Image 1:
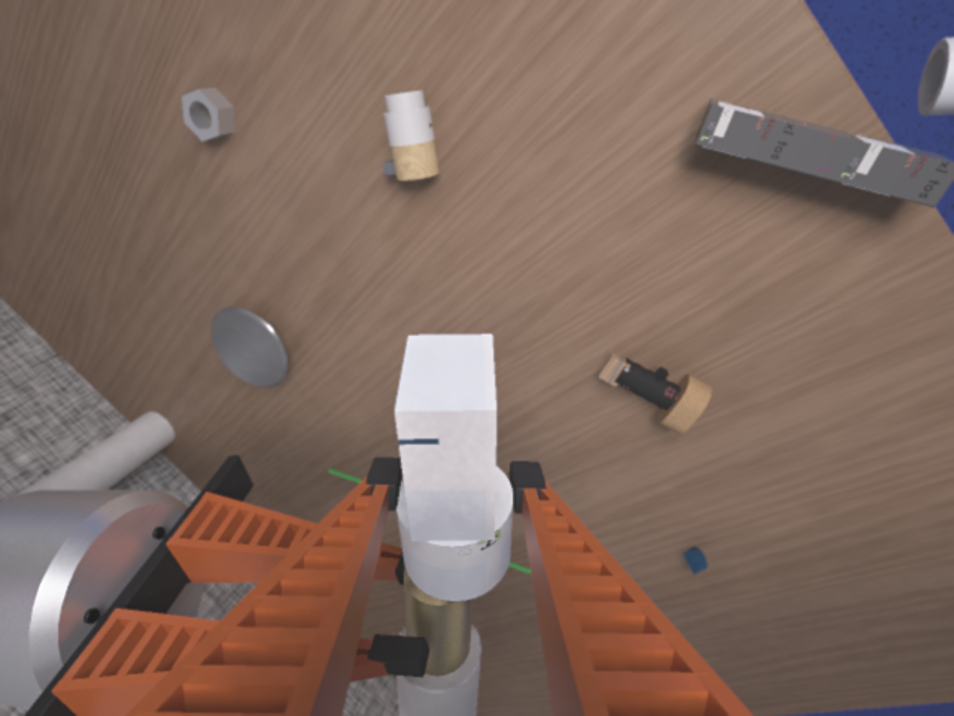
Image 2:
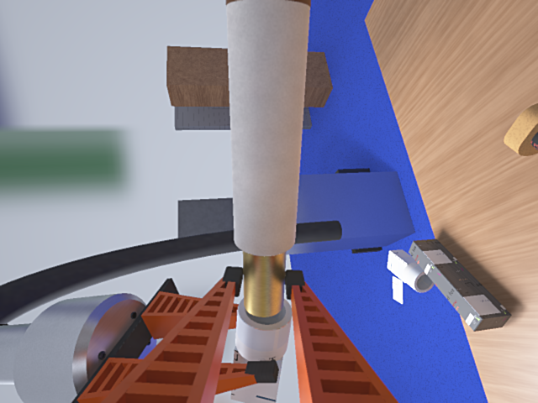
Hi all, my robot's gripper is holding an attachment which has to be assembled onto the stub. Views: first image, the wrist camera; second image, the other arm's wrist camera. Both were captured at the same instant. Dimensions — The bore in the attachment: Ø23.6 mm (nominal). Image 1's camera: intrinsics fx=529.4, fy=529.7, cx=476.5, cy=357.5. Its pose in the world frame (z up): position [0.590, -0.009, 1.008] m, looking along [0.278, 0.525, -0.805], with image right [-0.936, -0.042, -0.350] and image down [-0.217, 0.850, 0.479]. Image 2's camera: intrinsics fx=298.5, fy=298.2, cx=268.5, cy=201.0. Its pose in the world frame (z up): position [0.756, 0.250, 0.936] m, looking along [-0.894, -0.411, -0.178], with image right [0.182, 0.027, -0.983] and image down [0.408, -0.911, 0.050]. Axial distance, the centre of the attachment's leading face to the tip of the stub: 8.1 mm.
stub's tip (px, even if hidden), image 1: (439, 568)
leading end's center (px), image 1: (457, 551)
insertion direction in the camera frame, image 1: [-0.04, 0.85, 0.52]
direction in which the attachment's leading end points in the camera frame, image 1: [0.01, 0.82, 0.58]
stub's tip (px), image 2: (263, 304)
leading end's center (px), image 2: (265, 309)
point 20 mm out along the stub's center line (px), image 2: (263, 331)
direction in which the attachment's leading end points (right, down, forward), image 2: [0.10, -0.92, -0.37]
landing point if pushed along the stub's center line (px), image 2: (265, 298)
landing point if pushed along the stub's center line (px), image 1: (456, 568)
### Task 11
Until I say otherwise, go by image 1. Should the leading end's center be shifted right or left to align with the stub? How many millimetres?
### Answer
left, 5.2 mm
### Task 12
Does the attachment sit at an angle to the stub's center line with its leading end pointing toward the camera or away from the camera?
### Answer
away
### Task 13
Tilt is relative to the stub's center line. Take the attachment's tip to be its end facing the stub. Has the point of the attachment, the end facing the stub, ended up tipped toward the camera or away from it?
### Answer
Away from it
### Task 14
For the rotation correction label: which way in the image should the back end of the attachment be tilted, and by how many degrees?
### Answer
Right, 3°
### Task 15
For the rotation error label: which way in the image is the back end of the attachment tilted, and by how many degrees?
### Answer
Left, 3°
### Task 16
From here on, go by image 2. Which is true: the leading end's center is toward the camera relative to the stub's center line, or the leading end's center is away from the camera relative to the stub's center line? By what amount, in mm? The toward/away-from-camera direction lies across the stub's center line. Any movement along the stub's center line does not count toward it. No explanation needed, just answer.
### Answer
away, 5.1 mm
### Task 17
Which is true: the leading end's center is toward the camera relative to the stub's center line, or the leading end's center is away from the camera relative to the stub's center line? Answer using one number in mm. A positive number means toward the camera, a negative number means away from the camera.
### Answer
-5.1
